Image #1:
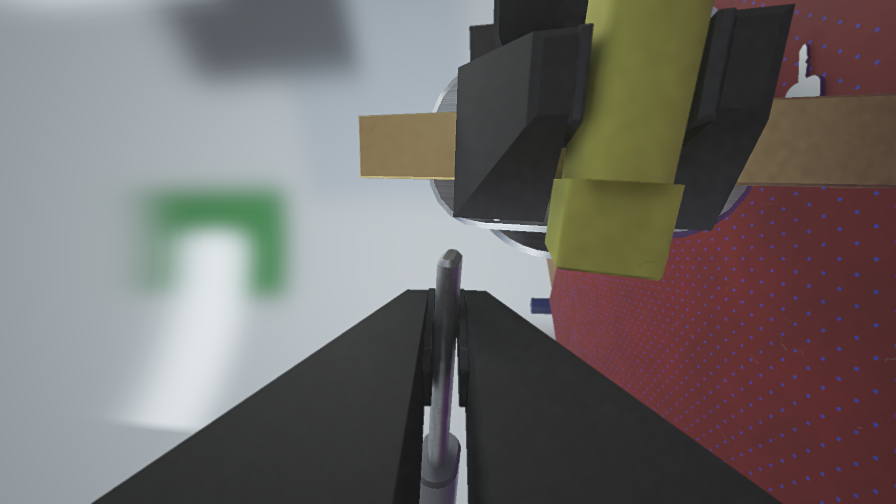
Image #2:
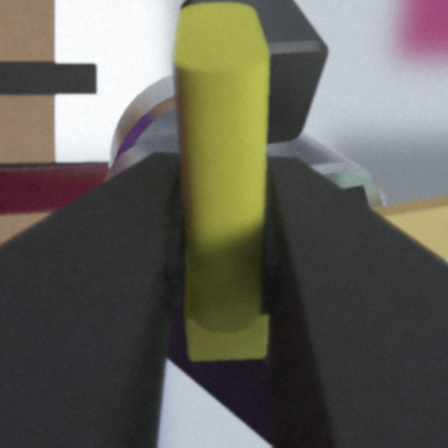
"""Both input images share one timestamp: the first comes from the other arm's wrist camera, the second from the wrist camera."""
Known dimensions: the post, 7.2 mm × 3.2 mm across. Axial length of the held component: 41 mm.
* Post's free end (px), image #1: (450, 254)
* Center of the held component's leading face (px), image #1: (591, 259)
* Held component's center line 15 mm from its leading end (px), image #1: (616, 124)
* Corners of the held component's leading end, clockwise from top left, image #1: (543, 243), (618, 251), (664, 282), (555, 269)
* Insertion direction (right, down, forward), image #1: [-0.05, 0.95, 0.31]
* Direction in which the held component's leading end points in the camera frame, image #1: [-0.06, 0.97, 0.24]
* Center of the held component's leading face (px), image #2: (225, 310)
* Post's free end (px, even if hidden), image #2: (362, 353)
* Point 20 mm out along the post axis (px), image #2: (383, 239)
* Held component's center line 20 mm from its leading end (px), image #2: (222, 204)
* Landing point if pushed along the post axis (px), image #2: (225, 325)
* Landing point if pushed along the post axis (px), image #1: (586, 283)
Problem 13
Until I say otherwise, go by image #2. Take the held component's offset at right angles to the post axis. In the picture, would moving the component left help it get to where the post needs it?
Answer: No
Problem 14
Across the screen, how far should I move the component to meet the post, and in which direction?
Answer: 18.8 mm to the right
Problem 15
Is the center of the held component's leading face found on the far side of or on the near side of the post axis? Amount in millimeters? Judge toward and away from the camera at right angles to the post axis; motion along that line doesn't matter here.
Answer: Far side, 0.6 mm
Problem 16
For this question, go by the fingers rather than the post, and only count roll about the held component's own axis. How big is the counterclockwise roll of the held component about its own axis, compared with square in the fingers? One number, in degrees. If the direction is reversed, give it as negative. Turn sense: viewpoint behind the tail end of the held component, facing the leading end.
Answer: 4
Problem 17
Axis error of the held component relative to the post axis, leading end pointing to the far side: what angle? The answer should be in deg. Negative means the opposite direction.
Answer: 4
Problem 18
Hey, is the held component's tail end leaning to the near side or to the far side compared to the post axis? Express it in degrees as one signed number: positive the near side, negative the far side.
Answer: 4
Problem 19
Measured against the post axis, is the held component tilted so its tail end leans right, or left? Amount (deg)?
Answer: Right, 1°
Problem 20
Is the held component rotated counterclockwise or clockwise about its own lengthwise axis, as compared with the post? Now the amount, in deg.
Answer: Clockwise, 2°
